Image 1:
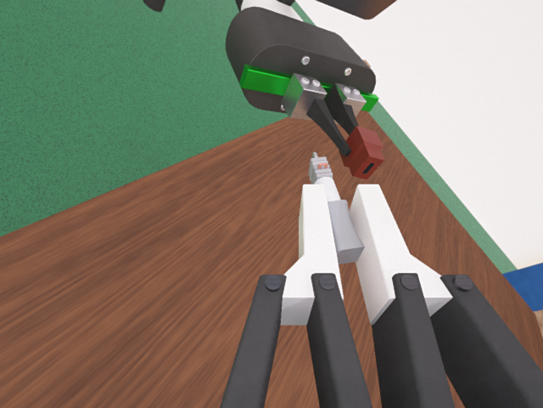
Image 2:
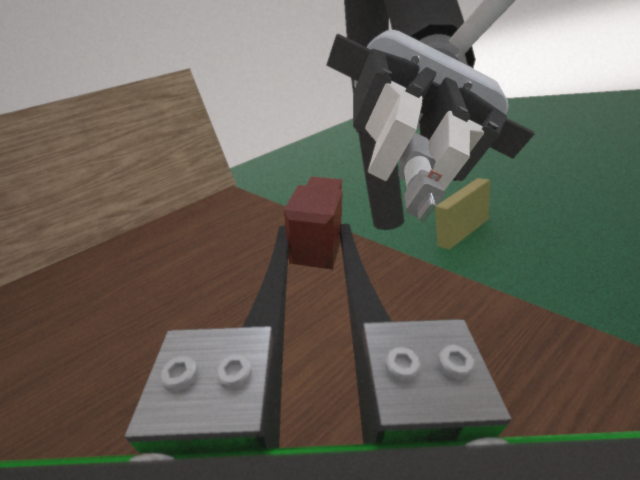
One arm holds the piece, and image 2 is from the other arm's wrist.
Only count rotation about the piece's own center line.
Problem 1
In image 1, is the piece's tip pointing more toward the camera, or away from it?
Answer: away
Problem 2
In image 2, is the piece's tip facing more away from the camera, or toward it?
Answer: toward
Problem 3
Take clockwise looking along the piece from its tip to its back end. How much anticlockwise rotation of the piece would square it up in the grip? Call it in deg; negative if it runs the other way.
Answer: +1
